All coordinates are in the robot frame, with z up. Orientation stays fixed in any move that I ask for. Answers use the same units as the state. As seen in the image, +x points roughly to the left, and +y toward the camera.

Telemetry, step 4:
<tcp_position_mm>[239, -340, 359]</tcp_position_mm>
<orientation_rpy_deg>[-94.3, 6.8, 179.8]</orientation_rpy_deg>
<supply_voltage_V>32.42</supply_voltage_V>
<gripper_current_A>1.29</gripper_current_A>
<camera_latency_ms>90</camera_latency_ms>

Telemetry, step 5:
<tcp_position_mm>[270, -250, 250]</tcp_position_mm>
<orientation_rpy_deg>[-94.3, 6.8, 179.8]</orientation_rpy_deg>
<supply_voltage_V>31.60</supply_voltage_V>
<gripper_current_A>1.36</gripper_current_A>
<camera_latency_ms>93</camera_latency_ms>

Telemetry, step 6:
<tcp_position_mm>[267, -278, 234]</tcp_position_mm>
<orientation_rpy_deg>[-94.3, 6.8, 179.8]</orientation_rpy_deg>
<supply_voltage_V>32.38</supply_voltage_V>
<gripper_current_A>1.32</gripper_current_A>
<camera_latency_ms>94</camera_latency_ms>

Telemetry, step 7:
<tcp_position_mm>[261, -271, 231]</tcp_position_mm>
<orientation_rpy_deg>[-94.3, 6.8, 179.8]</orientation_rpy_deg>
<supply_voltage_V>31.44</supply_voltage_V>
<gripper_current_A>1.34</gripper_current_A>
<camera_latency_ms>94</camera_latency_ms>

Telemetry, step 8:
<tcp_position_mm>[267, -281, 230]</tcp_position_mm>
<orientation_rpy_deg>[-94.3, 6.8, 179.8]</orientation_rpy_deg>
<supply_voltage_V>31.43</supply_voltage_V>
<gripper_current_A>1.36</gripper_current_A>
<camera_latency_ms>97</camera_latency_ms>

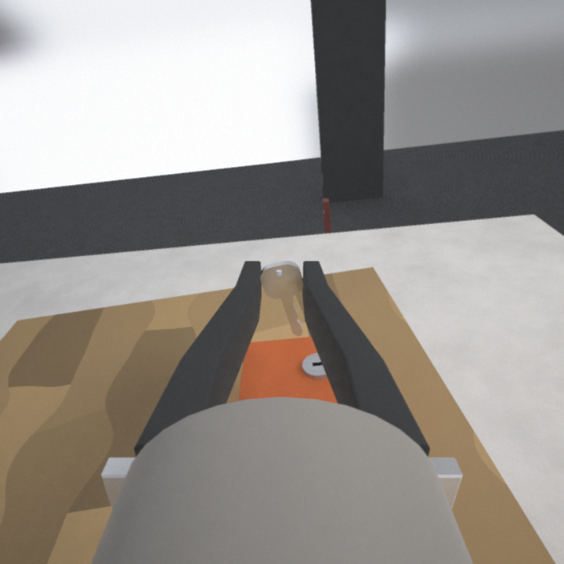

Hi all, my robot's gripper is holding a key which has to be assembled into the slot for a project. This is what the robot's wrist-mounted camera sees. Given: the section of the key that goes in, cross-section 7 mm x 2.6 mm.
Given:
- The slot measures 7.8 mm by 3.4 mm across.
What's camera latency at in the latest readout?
97 ms

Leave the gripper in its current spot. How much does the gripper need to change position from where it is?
[0, 0, 0]

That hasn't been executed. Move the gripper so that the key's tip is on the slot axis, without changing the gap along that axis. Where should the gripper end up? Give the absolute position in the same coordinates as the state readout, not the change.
[257, -285, 230]

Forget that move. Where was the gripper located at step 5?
[270, -250, 250]
